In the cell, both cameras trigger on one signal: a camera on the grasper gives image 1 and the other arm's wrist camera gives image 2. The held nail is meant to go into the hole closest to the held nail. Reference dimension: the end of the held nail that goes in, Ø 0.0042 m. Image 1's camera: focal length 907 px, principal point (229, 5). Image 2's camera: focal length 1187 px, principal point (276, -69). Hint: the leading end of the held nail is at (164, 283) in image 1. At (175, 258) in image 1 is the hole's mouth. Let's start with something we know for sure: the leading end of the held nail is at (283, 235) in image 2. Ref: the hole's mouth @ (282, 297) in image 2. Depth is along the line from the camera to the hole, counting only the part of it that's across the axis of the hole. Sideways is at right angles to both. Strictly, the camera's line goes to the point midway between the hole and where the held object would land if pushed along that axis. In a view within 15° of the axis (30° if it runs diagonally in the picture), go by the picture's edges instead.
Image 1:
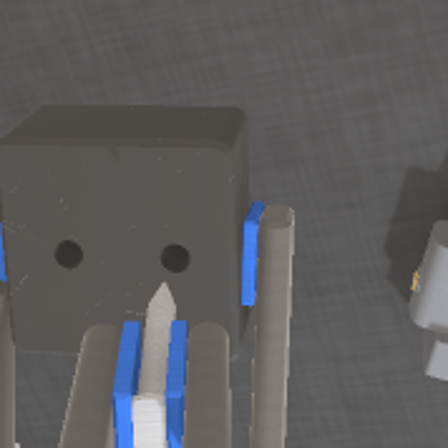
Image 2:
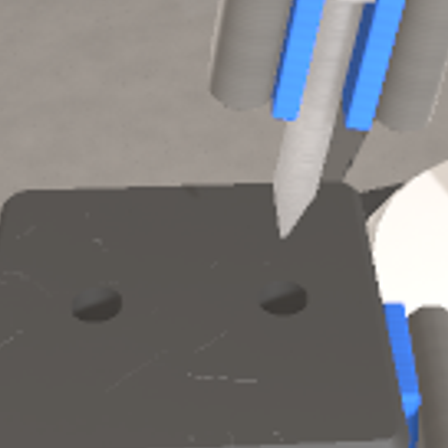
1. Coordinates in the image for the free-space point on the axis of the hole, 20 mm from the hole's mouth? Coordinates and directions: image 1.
(145, 322)

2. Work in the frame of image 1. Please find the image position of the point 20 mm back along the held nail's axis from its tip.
(156, 367)

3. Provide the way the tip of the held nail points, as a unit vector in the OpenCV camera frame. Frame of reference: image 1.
[-0.01, -0.28, 0.96]

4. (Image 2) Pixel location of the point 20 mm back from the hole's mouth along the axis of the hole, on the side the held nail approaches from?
(284, 130)

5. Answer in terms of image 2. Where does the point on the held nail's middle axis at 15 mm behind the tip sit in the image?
(312, 115)

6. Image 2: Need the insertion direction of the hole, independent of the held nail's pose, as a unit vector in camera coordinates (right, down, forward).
[-0.01, 0.92, 0.40]

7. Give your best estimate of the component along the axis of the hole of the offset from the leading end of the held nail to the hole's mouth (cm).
0.80

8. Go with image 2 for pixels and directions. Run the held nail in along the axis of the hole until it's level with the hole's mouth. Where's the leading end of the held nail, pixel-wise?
(282, 300)

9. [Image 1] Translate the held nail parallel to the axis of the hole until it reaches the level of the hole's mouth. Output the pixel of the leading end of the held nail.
(175, 260)
